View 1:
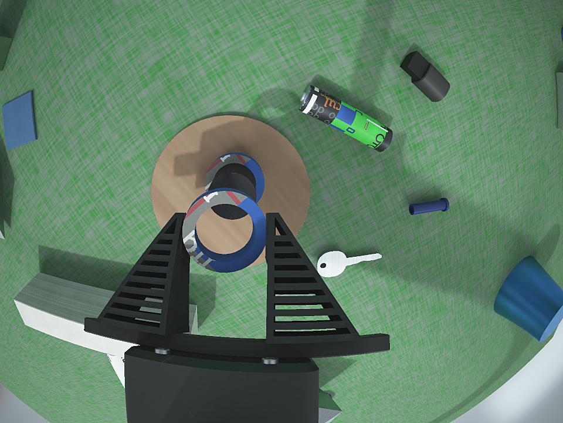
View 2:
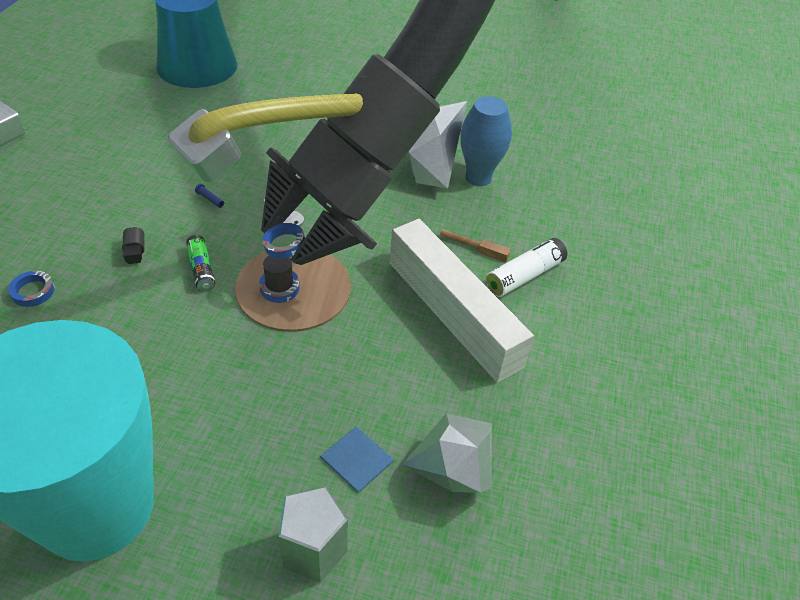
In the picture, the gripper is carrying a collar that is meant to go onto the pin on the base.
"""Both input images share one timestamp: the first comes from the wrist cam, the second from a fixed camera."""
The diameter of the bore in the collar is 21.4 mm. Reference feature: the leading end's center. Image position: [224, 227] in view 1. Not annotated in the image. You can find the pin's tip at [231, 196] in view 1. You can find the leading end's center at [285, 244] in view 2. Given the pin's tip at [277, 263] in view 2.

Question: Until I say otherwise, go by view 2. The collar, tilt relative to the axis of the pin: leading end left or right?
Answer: right

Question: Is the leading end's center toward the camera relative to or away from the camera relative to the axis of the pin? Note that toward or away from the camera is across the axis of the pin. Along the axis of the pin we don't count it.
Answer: away

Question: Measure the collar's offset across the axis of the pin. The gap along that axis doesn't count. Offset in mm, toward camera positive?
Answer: -1.9 mm

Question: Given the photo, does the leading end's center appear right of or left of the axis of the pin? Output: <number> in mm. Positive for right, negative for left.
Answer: 6.7

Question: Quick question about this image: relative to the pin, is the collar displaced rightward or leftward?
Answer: It's displaced rightward.

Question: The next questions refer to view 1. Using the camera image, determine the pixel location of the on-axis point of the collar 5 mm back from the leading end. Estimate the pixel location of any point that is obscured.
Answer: [224, 231]

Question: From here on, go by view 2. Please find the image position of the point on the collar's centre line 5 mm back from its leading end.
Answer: [283, 239]

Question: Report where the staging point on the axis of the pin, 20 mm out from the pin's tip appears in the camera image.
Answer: [275, 243]

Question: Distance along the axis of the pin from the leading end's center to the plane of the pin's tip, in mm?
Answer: 16.7 mm

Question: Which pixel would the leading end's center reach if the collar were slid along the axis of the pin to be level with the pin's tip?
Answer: [286, 260]

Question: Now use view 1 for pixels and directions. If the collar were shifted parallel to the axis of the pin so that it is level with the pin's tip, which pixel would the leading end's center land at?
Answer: [227, 211]
